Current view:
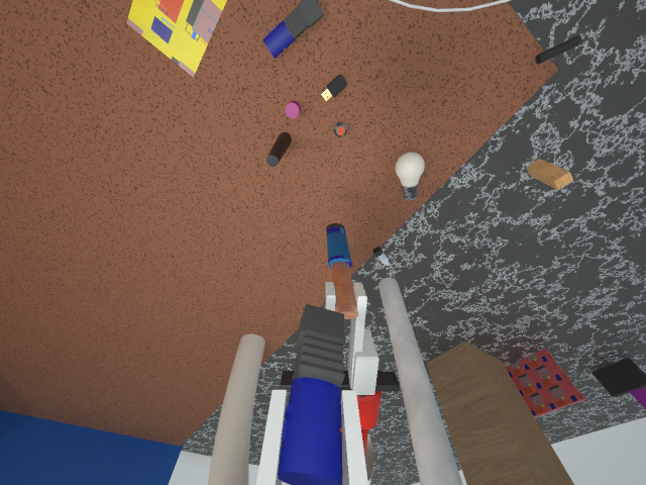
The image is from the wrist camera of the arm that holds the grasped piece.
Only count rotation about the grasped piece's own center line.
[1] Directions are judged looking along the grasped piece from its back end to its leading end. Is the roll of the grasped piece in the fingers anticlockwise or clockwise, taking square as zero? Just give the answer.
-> Clockwise
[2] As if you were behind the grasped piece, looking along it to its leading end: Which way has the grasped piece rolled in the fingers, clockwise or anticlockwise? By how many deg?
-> Clockwise, 15 deg
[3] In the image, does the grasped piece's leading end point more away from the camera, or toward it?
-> Away
